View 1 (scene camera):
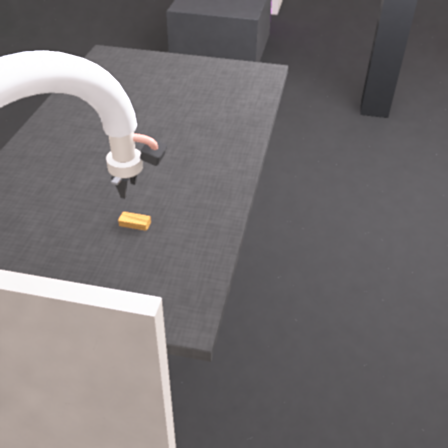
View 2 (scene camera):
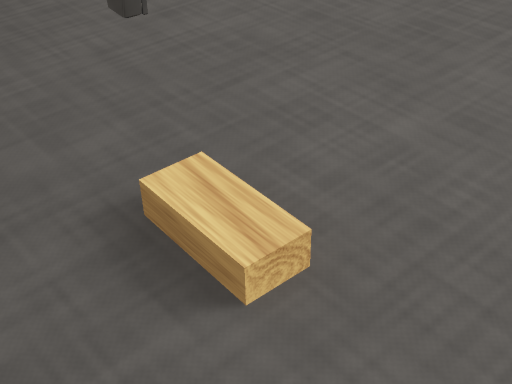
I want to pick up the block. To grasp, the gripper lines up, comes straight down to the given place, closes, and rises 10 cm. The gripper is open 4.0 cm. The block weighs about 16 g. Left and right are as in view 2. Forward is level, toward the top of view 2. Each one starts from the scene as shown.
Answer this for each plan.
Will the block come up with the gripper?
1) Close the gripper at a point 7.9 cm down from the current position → Yes.
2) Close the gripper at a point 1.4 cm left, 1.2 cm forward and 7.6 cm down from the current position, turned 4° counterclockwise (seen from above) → Yes.
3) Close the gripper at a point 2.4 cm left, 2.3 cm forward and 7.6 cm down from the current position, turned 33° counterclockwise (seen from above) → No.
